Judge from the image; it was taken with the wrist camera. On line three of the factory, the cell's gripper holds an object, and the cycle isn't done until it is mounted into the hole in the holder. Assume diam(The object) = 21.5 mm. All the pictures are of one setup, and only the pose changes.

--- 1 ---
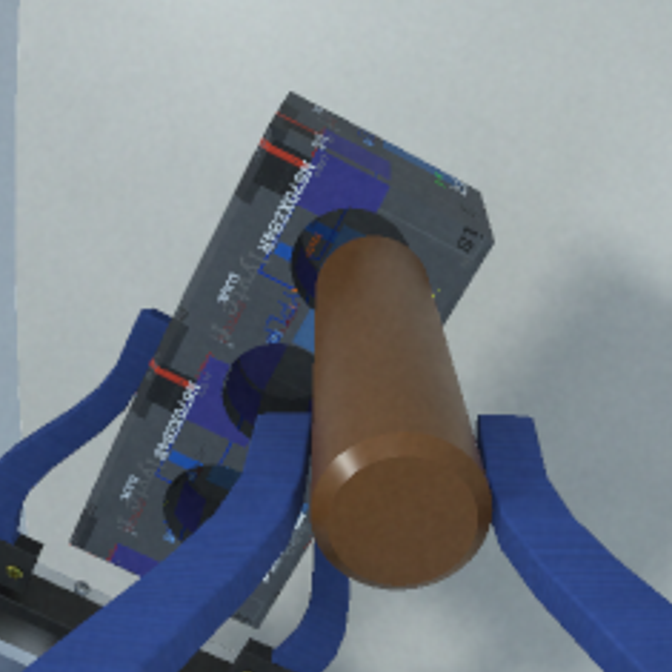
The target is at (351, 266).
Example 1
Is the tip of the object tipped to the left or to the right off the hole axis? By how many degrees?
4° left
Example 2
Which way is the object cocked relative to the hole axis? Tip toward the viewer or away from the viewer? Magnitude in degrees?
2° away
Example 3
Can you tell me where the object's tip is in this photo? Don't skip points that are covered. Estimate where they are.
(372, 287)
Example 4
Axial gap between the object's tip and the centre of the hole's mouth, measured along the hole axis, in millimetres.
12.5 mm

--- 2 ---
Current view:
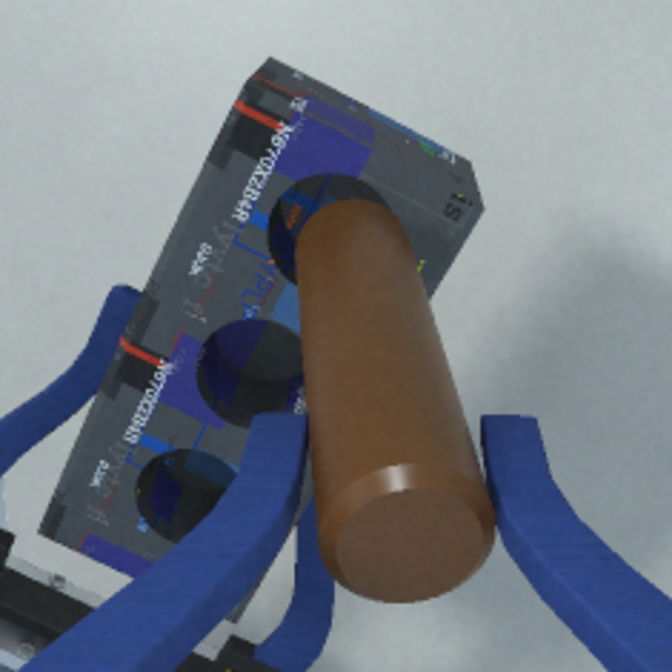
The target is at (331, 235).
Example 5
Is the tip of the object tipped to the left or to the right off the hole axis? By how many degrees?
8° left
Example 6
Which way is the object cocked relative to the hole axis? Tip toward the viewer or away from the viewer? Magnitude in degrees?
5° toward
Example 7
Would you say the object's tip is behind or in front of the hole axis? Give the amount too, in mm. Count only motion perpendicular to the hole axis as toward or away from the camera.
1.0 mm behind
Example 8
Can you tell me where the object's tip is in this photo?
(352, 248)
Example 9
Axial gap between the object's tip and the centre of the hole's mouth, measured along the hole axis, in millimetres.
2.6 mm

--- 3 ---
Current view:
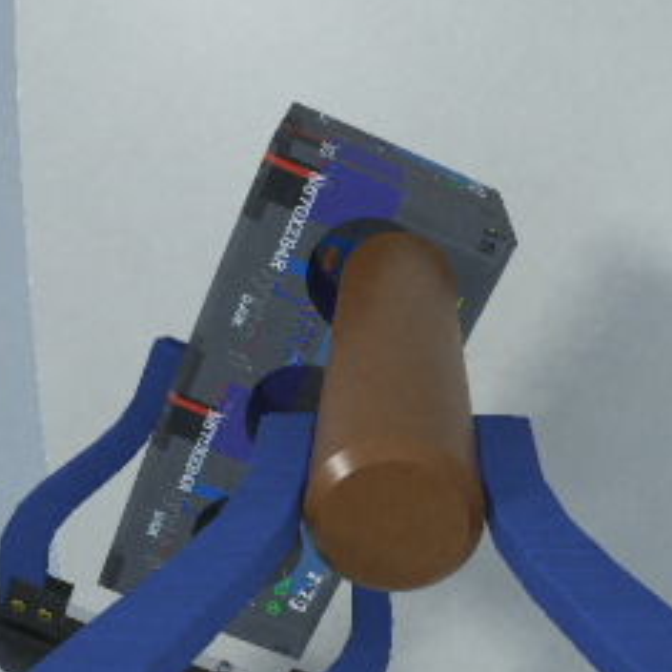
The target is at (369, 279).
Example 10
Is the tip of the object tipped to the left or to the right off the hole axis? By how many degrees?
0°
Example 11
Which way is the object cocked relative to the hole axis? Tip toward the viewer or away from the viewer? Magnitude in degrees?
0°
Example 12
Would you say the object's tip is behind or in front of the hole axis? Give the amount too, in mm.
0.4 mm in front
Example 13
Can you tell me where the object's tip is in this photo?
(396, 282)
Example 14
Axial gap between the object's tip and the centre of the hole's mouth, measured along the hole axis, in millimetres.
2.4 mm

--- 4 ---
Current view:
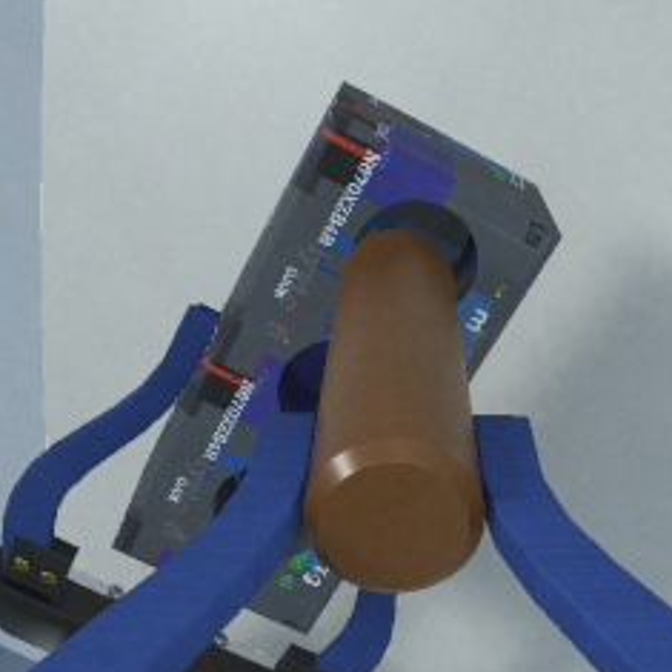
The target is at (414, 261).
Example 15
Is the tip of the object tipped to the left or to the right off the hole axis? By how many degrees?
0°
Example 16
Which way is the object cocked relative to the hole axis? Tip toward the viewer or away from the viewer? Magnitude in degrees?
0°
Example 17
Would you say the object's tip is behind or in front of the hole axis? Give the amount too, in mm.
1.6 mm behind
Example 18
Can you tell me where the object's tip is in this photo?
(396, 279)
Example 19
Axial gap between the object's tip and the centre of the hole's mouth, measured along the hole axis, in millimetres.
6.3 mm

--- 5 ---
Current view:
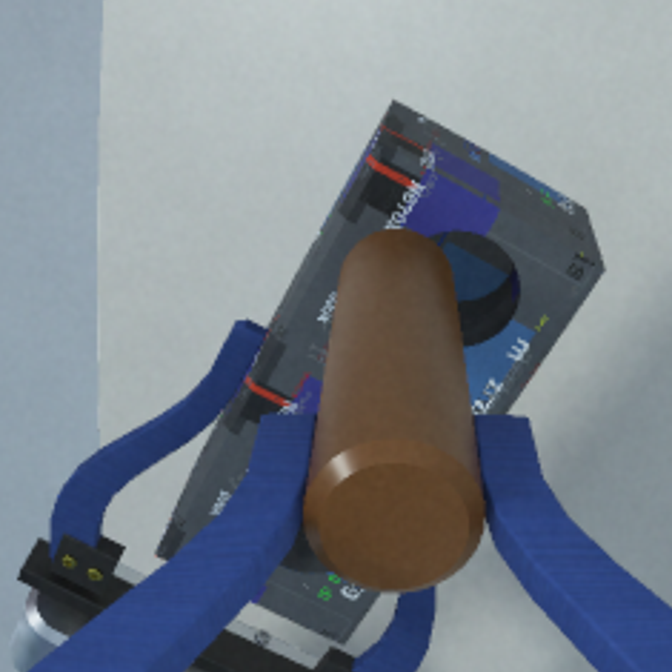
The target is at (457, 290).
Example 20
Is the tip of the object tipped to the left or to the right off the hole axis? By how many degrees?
4° left
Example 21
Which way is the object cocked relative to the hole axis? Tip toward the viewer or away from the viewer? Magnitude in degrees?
2° away
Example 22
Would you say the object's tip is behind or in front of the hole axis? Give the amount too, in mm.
2.7 mm in front
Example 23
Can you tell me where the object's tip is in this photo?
(396, 279)
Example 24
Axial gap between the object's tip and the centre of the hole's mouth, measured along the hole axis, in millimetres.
5.3 mm

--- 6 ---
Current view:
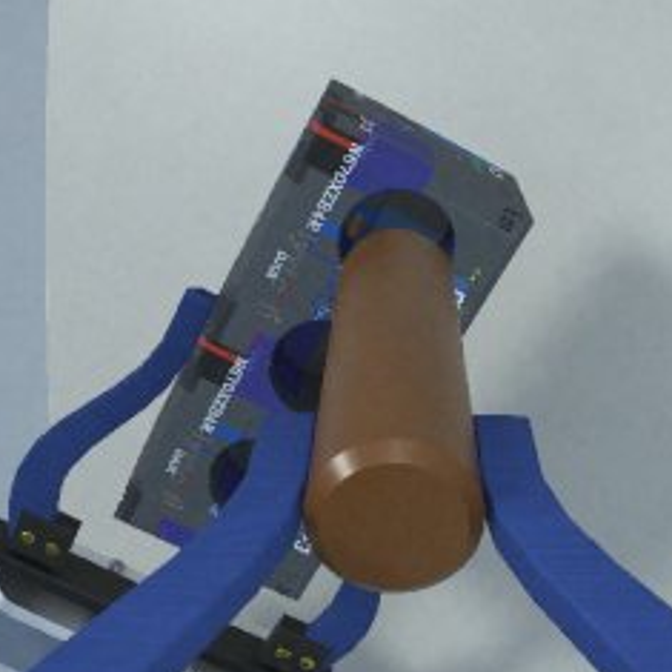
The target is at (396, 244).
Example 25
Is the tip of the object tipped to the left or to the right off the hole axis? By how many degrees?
0°
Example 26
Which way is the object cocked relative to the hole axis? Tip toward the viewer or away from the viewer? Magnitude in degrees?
0°
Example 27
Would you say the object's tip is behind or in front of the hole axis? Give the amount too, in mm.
0.0 mm
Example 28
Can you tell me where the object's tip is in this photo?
(396, 279)
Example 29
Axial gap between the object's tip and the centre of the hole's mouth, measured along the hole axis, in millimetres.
22.3 mm
